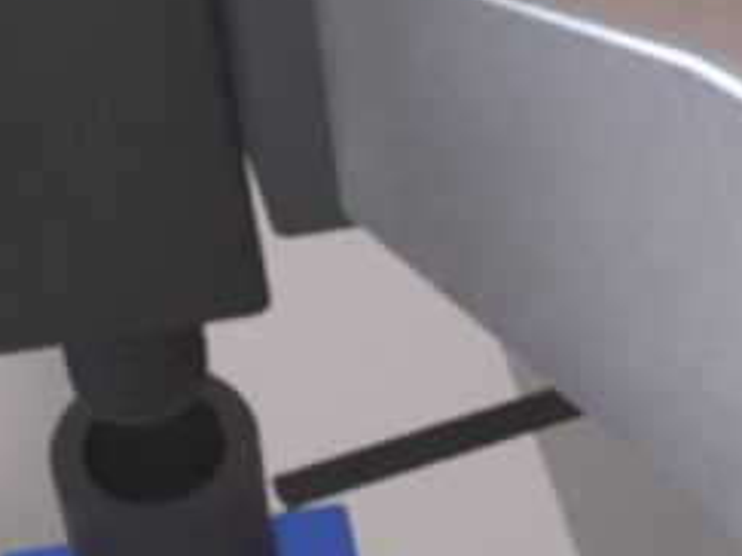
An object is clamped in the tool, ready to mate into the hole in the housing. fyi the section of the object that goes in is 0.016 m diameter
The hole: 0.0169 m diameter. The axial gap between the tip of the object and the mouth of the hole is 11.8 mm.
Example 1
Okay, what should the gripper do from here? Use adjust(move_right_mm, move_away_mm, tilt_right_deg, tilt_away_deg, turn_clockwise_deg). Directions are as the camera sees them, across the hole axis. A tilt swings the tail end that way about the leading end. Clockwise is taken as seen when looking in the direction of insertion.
adjust(0.0, 0.0, 0, 0, 0)
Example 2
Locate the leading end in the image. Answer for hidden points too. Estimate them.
(140, 372)
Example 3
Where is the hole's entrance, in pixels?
(153, 444)
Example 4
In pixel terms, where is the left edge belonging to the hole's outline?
(81, 457)
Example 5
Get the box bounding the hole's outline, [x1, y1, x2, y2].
[81, 387, 226, 505]
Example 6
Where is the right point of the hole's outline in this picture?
(225, 430)
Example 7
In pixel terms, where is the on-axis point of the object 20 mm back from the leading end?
(114, 238)
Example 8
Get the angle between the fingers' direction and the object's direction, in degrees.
71.6
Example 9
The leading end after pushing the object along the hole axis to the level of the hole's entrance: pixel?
(153, 444)
